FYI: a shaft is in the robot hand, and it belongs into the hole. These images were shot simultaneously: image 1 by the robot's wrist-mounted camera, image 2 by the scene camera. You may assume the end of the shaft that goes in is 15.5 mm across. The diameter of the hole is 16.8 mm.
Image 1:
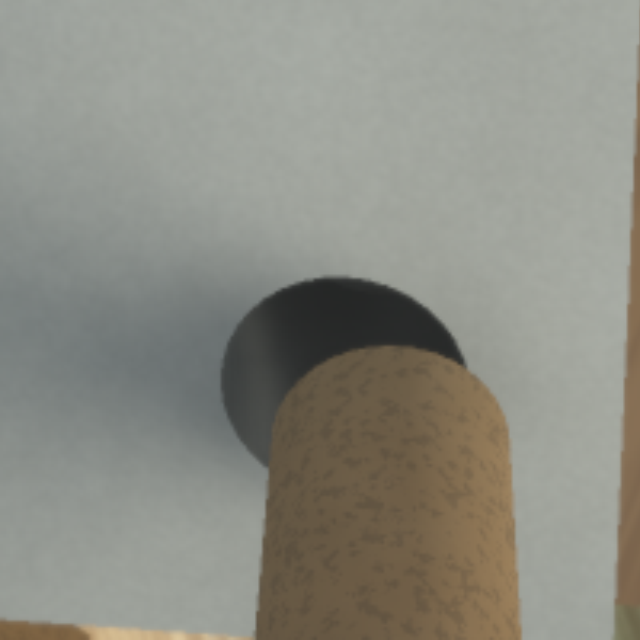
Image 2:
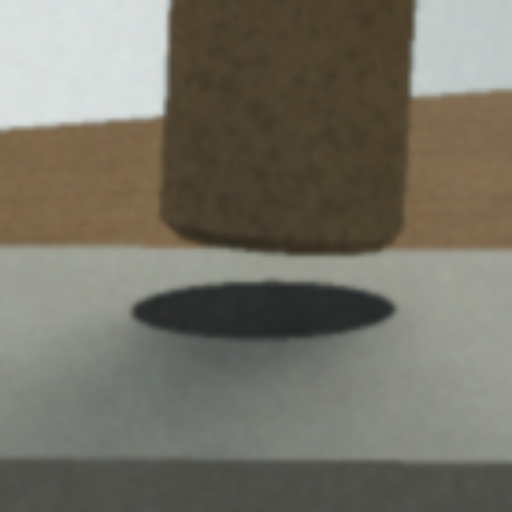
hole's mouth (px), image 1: [345, 388]
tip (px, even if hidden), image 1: [390, 435]
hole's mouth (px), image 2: [263, 309]
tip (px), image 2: [280, 240]
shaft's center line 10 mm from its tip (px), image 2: [288, 80]
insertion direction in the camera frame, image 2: [-0.01, 0.92, 0.40]
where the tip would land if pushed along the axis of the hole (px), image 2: [281, 297]
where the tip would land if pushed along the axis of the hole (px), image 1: [395, 403]

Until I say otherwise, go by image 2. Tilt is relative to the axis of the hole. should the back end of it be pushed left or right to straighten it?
left

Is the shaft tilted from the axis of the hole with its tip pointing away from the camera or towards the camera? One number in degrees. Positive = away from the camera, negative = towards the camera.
-4

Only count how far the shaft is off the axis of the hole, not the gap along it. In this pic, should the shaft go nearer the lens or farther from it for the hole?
Nearer

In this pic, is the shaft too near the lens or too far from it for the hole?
Too far
